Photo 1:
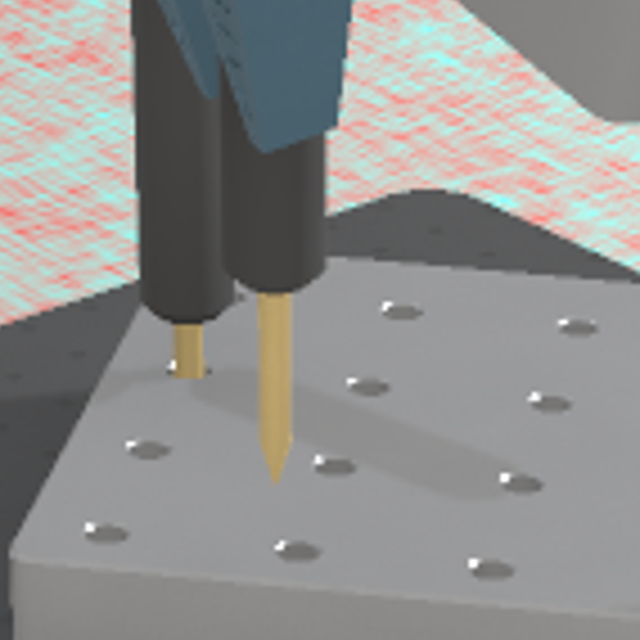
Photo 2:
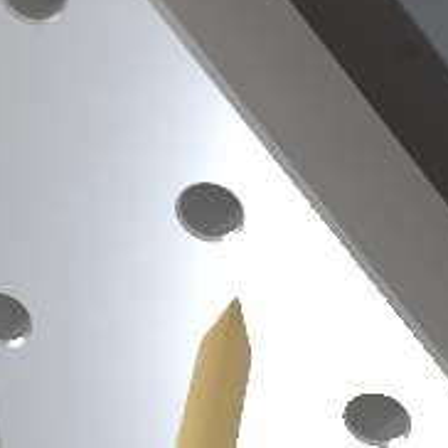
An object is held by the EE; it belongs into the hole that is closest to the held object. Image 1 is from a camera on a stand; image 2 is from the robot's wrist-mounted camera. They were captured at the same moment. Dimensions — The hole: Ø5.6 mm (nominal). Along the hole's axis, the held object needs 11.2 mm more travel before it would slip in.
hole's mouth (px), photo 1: [298, 550]
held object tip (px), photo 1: [275, 483]
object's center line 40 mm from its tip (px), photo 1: [274, 197]
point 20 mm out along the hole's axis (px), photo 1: [297, 409]
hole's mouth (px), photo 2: [210, 212]
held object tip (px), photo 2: [236, 300]
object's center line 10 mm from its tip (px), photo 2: [218, 387]
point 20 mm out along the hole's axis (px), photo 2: [161, 377]
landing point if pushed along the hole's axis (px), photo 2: [257, 214]
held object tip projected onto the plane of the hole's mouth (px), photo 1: [276, 562]
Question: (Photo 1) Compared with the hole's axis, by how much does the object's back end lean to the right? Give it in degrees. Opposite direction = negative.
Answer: 0
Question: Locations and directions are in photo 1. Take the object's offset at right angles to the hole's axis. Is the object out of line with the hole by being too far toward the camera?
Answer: Yes
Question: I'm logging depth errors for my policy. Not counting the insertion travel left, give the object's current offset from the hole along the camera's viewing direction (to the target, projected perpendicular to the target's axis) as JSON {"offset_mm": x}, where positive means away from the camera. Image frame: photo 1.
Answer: {"offset_mm": -3.2}
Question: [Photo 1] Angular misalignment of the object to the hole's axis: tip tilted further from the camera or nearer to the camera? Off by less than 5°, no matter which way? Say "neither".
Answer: neither
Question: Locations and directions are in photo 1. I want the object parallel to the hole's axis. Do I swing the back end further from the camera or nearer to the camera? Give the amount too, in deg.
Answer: further, 4°
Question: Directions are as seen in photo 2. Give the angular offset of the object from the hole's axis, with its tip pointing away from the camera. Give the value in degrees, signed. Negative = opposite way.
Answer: 3
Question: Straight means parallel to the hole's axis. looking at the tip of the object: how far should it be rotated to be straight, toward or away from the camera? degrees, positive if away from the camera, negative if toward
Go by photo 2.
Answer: -3°
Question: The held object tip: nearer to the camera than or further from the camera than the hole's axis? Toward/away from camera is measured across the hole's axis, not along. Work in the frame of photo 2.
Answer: nearer
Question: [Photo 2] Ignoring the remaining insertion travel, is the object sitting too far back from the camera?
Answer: No.
